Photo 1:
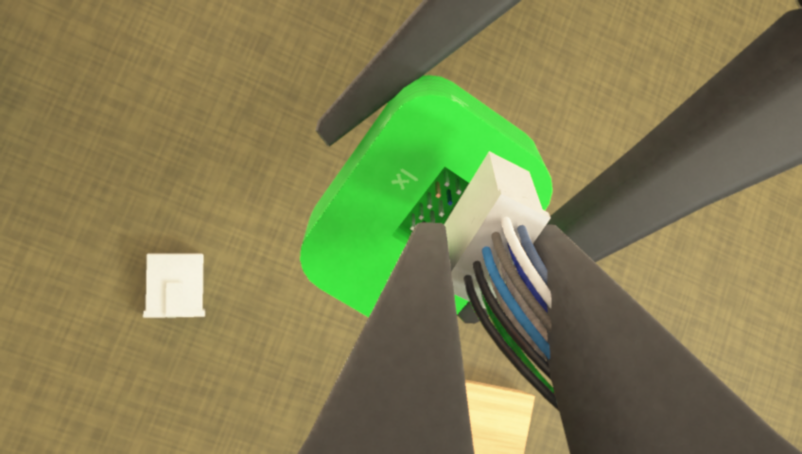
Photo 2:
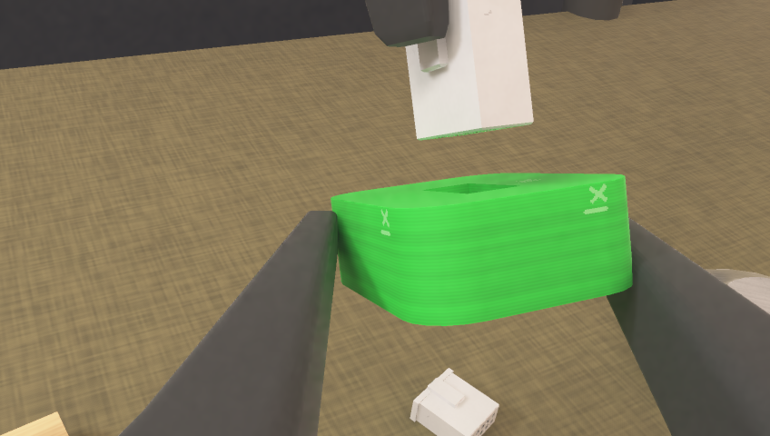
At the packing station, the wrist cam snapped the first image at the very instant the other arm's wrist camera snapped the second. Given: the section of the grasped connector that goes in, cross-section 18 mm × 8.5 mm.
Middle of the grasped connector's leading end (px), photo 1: (484, 200)
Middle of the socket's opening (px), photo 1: (435, 213)
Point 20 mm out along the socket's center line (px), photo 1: (439, 259)
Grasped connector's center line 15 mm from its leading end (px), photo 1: (491, 237)
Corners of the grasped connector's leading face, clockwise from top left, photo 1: (488, 150), (528, 171), (479, 247), (441, 228)
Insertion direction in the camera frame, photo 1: [0.01, -0.43, 0.90]
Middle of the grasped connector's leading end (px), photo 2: (471, 132)
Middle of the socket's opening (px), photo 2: (468, 188)
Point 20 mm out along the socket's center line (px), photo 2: (454, 63)
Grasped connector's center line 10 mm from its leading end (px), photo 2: (463, 63)
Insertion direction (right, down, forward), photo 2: [0.12, 0.99, 0.11]
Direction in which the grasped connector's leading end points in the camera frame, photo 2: [0.13, 0.99, 0.08]
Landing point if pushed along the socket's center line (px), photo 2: (478, 193)
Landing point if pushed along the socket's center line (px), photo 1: (480, 183)
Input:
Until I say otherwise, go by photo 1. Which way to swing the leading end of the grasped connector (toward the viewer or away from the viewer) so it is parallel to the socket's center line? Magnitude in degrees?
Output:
1° away
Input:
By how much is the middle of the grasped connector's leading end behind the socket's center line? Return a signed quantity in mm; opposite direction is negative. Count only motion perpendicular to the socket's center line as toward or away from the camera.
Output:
-5.1
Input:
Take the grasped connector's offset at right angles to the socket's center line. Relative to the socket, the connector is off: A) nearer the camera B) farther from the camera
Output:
A
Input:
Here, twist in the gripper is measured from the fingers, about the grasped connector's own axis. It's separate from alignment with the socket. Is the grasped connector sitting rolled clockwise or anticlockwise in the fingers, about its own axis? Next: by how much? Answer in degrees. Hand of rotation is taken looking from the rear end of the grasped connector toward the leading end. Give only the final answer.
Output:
27° clockwise
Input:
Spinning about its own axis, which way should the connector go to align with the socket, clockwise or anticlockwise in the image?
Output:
It should go clockwise.
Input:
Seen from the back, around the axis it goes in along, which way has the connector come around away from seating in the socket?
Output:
Counterclockwise
